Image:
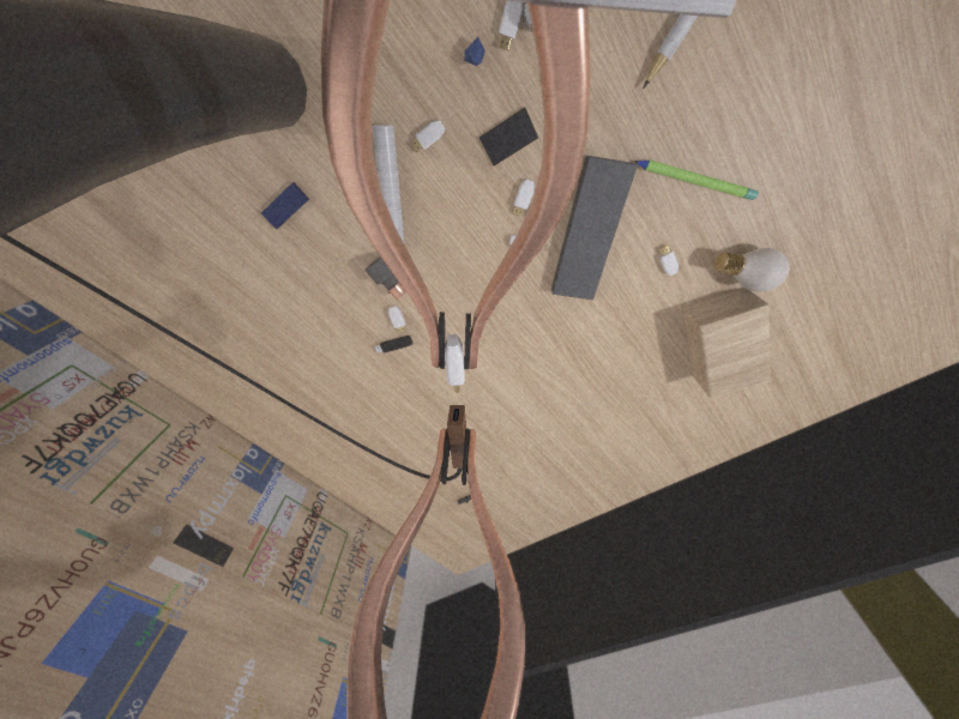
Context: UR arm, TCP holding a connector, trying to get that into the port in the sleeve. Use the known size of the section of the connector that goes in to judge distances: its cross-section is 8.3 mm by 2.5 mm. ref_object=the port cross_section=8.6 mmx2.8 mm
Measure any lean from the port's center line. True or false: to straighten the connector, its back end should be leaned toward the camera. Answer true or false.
false
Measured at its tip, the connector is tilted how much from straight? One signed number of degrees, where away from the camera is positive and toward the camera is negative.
+4.9°
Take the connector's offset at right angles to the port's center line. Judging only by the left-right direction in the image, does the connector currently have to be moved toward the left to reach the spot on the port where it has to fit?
Yes
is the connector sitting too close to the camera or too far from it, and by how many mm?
too close to the camera, 3.0 mm
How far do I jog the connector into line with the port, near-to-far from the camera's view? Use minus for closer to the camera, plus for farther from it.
+3.0 mm
